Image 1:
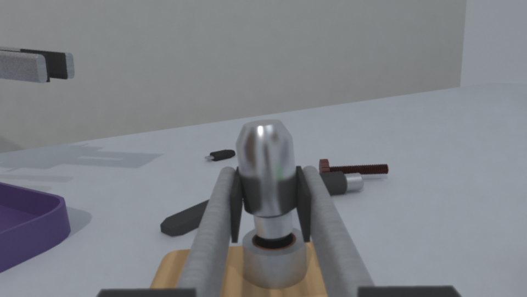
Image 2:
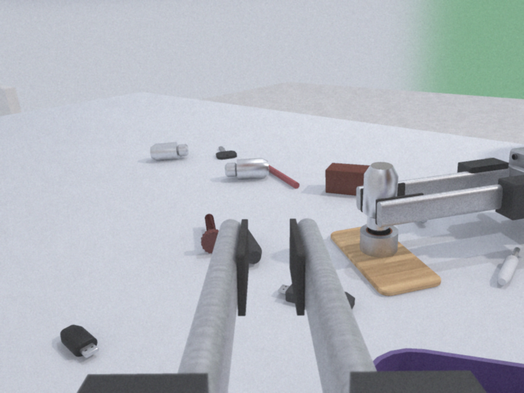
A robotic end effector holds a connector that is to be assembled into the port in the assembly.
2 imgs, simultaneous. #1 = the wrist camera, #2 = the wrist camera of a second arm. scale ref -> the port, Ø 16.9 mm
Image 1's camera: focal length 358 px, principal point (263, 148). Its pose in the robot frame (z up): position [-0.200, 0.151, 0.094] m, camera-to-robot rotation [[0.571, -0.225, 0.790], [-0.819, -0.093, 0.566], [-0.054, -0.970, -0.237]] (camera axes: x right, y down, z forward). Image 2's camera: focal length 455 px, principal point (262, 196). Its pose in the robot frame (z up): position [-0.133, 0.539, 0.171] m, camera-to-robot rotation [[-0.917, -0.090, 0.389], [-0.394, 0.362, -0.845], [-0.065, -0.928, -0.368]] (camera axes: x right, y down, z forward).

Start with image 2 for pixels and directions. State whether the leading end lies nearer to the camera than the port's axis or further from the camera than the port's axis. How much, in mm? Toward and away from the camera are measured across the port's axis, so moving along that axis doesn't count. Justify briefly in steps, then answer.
Image 2: leading end at (377, 228), port at (379, 230)
Image 1: leading end at (274, 234), port at (273, 239)
Let g be the gap along the axis, d the offset away from image 2's camera, and s the offset to the right in image 2
s ≈ -0.9 mm
In image 2 it looks 1.7 mm out along the axis: 0.9 g + 0.44 d = 1.7
In image 1 it looks 0.5 mm across the axis (right is positive): 0.9 d - 0.43 s = 0.5
Solving: g = 1.8 mm, d = 0.1 mm
Final answer: 0.1 mm further
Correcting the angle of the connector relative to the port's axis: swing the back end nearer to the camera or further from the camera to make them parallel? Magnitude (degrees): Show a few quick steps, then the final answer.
Leading end at (377, 228)
30 mm back along its center line: (380, 190)
If it were straight, that would be at (379, 189)
The difference has a component of 0.8 px nearer to the camera
At about 0.51 px/mm, that's 0.8 / 0.51 = 1.6 mm
Its back end leans asin(1.6 / 30) = 3° that way, so its leading end points further from the camera
Final answer: 3° further
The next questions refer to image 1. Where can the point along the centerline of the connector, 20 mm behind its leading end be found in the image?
(269, 191)
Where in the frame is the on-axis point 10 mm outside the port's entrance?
(272, 217)
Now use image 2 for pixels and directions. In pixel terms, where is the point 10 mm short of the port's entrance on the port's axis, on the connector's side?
(379, 217)
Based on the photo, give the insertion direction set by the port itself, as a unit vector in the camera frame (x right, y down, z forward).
[0.07, 0.93, 0.37]
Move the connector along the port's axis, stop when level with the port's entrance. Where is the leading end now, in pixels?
(377, 230)
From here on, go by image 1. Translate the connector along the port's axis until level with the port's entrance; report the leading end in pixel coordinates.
(275, 238)
